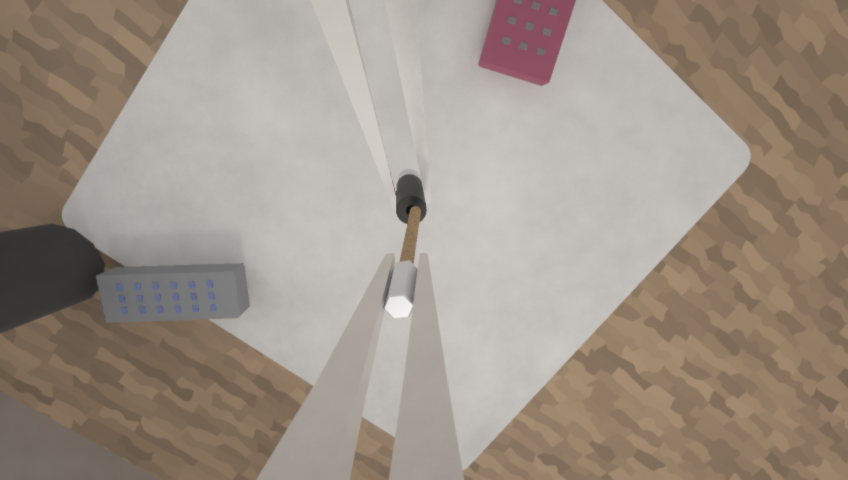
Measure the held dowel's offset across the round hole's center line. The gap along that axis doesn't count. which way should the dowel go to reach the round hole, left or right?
left
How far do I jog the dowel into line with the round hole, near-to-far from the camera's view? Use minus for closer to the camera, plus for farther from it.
+1.0 mm
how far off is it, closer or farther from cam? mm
closer, 1.0 mm
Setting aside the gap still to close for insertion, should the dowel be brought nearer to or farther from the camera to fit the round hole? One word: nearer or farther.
farther
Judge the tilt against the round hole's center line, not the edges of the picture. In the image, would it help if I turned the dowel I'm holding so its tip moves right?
No
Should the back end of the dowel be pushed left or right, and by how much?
Right, 6°
